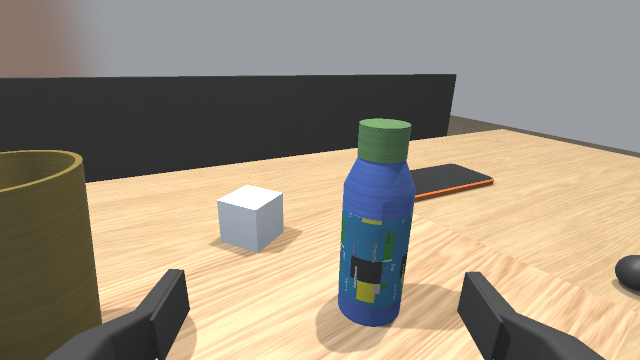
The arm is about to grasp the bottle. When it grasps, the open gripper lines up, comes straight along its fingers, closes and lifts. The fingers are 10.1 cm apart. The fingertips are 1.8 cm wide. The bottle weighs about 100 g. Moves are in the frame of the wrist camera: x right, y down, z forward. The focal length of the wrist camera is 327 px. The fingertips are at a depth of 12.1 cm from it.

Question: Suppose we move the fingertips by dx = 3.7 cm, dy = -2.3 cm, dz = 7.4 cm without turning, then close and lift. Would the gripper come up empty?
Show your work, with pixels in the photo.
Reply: Open fingertips: (300, 208) and (469, 210)
Their height above the table: 7.3 cm
Way in: clear.
The fingers overlap it by 1.8 cm from their tips.
Width at the pads: 4.1 cm
Once gripped, the pads press on it about 10° from head-on.
Weight: about 100 g
Center of mass: (374, 233)
The pads can hold that.
Answer: No
